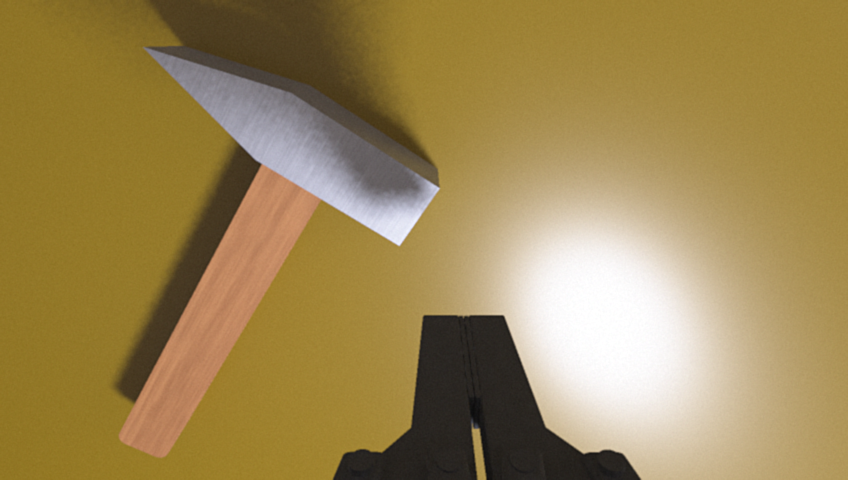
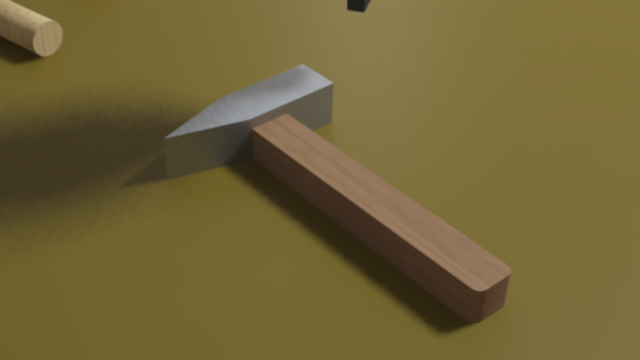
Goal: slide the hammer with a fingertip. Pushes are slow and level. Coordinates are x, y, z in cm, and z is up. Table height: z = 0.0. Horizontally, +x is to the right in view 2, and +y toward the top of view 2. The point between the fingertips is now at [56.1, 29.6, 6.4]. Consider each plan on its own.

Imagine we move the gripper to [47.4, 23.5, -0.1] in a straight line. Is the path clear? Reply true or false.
false

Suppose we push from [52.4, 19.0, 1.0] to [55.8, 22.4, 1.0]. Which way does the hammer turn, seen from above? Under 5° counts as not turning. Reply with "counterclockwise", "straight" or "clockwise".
counterclockwise

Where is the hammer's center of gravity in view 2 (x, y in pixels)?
[269, 126]
